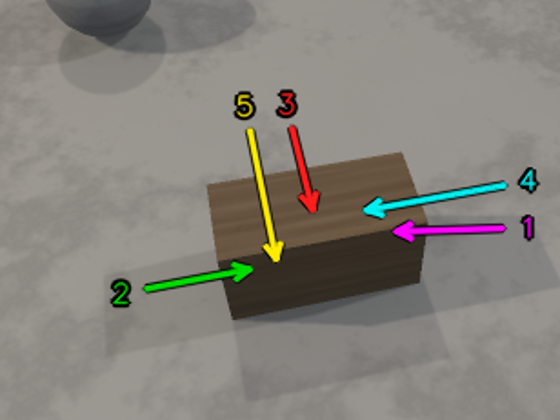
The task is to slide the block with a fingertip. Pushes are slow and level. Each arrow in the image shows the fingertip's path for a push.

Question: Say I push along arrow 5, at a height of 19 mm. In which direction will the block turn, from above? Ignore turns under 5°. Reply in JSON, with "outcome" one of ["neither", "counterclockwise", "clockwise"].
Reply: {"outcome": "counterclockwise"}

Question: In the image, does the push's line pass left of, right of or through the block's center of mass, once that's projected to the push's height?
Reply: Left of it

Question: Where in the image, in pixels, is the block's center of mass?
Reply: (317, 235)

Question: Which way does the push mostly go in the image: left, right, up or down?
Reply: down

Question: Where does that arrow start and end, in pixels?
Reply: From (250, 130) to (276, 259)
